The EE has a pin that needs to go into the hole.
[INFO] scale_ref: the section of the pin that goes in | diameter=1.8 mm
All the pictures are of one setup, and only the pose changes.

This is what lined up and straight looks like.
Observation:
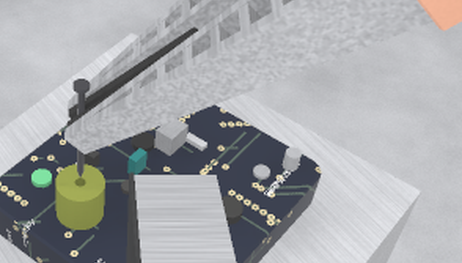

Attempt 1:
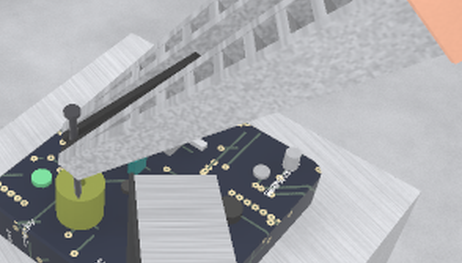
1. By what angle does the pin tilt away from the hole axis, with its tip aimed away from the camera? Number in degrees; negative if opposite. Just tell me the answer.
2
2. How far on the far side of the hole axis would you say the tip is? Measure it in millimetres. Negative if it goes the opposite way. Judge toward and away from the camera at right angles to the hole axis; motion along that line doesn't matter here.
-7.3
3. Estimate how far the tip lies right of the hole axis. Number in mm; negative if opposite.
-0.4
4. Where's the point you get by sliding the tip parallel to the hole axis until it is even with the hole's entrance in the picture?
[78, 204]

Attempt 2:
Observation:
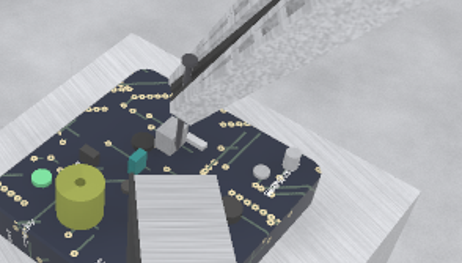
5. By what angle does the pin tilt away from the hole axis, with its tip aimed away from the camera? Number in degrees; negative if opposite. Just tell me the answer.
0
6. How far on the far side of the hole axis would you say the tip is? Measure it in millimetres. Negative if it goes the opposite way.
13.8
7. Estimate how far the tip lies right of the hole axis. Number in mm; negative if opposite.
24.9
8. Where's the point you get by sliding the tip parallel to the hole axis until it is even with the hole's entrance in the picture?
[176, 151]

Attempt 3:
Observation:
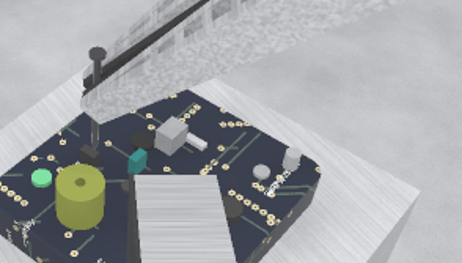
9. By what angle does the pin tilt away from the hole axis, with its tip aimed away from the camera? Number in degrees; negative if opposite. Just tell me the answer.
0
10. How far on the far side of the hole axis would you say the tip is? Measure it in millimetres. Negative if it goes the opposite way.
3.5
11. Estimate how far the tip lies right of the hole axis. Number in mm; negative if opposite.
3.5
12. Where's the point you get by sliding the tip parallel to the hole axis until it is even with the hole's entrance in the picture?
[93, 172]

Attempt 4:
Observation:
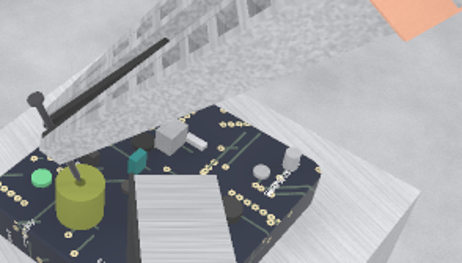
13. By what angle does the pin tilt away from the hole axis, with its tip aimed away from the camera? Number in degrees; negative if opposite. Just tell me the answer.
2
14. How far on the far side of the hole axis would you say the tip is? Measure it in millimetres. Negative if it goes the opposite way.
0.0
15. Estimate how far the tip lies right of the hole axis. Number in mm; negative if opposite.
0.0
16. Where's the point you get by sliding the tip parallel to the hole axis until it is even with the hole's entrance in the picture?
[80, 182]

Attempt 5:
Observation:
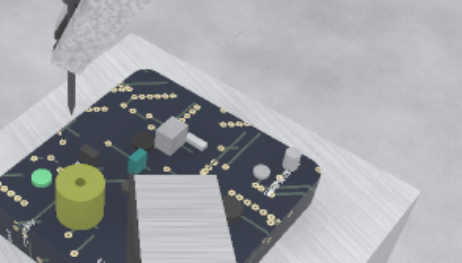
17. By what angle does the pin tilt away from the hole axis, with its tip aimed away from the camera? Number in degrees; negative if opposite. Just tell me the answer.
-6
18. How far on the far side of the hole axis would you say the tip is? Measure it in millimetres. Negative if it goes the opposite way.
1.8
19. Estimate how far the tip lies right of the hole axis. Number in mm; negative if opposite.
-2.3
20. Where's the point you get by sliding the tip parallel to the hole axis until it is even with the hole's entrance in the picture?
[71, 176]

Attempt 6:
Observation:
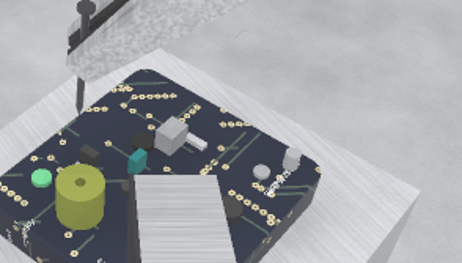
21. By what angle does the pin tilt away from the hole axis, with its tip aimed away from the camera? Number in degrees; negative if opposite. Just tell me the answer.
1
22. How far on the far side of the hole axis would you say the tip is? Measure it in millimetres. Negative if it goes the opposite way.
0.0
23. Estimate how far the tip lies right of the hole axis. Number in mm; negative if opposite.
-0.5
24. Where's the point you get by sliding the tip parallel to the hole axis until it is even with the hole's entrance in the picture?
[78, 182]
